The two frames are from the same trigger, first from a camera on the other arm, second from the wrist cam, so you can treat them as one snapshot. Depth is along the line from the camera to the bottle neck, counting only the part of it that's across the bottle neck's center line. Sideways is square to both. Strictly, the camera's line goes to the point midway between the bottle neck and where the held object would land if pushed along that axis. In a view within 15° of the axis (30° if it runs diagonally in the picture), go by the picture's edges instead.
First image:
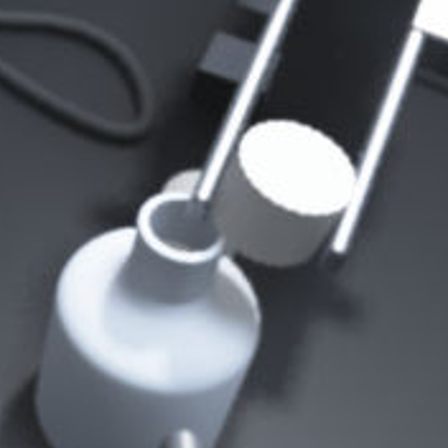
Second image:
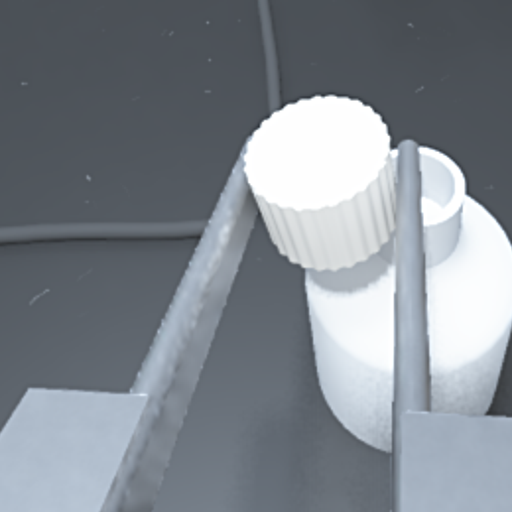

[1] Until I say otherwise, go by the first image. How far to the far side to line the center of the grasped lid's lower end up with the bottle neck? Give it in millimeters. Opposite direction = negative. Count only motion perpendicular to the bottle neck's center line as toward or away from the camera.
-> -9
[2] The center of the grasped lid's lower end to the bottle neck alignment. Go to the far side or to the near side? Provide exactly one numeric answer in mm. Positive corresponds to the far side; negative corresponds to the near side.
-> -9
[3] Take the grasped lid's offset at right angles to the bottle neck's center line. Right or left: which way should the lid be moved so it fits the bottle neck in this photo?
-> left
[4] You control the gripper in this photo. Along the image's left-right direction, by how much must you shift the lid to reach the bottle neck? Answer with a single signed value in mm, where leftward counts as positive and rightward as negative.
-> +18 mm
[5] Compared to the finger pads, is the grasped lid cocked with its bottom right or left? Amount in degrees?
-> Left, 7.0°
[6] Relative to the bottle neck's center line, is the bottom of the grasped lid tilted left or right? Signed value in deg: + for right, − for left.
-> -7.0
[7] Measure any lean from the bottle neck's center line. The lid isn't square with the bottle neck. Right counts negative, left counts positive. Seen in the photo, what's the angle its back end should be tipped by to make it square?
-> 7.0°
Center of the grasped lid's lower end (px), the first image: [265, 220]
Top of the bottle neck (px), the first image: [184, 225]
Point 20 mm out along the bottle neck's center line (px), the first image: [202, 167]
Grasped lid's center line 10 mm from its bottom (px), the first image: [281, 193]
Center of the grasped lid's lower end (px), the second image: [333, 210]
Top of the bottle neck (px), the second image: [415, 182]
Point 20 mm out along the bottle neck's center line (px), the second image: [419, 119]
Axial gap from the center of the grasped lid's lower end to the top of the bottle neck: 2 mm
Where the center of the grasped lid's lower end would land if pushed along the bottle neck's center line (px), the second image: [334, 215]
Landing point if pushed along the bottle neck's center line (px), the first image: [263, 225]
